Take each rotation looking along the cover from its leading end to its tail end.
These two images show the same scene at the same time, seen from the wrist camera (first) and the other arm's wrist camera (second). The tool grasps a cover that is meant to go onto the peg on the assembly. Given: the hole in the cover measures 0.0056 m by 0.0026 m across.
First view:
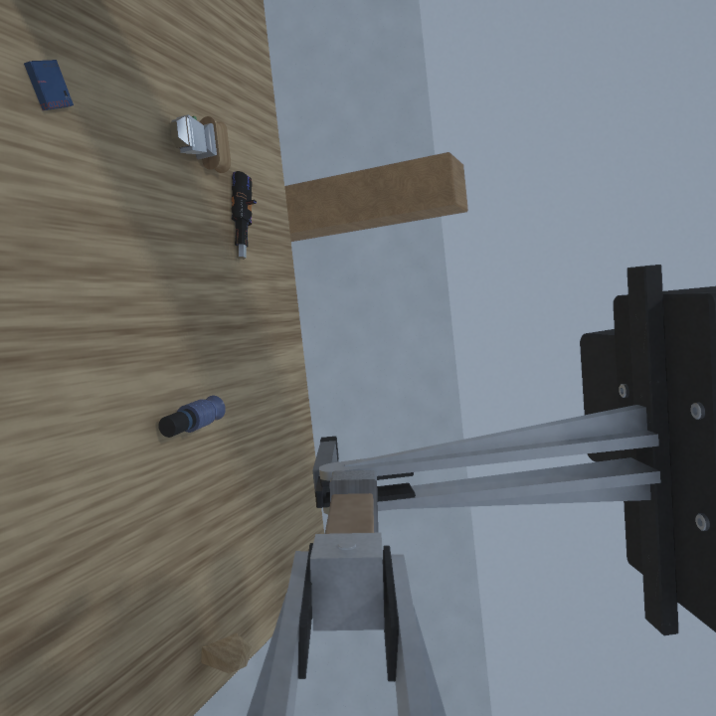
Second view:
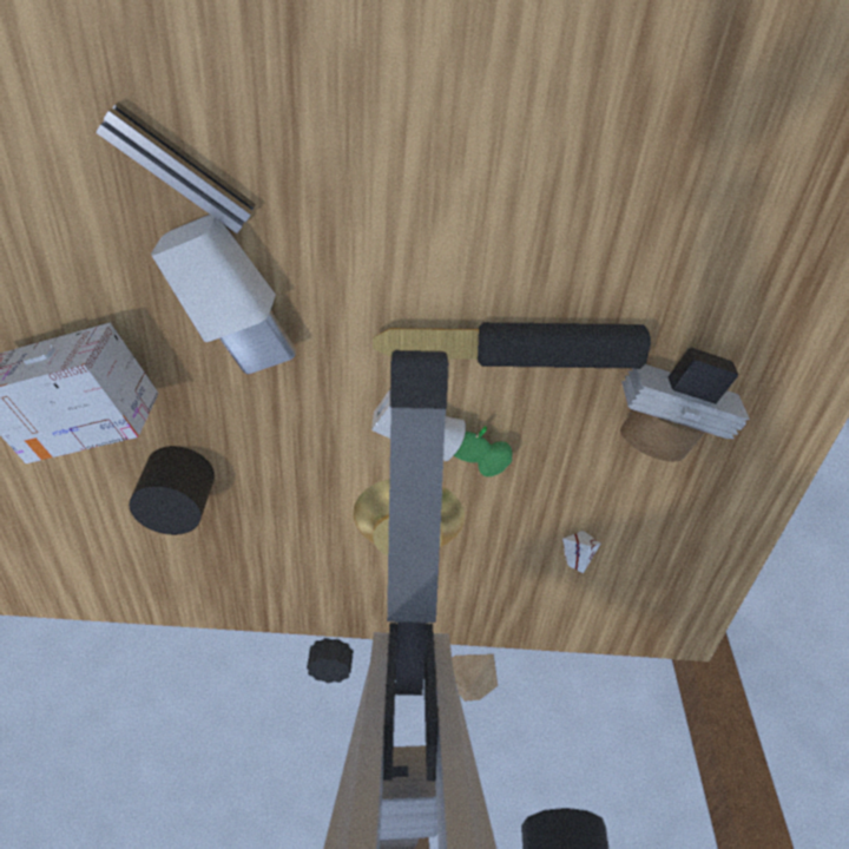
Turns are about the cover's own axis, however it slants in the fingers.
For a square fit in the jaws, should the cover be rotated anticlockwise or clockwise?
Anticlockwise

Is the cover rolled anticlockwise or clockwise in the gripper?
Clockwise
